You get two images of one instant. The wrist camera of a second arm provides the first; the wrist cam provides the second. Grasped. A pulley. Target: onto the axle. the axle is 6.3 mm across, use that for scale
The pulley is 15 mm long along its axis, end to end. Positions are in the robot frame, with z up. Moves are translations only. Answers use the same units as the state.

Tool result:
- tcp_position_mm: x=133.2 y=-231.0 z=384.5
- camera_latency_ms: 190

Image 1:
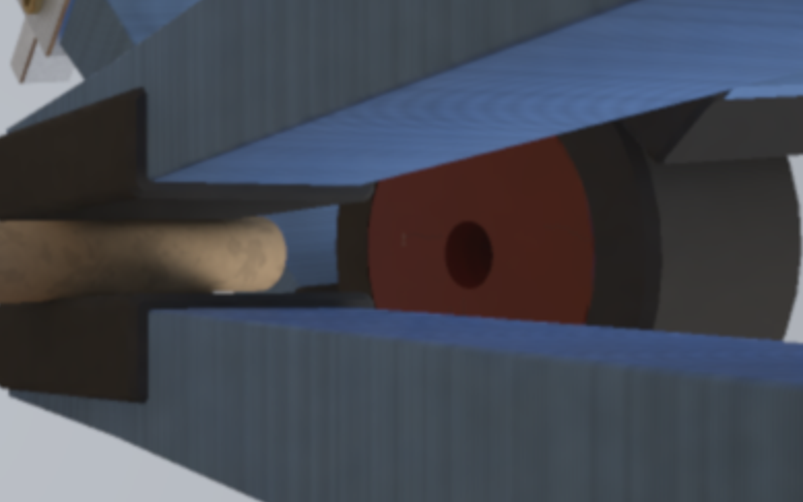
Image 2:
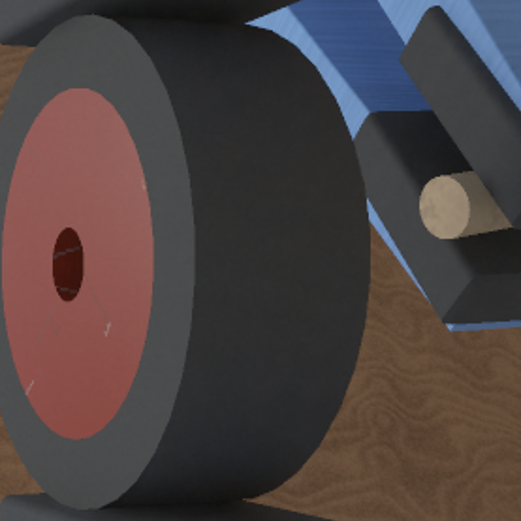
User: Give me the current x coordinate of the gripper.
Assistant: 133.2
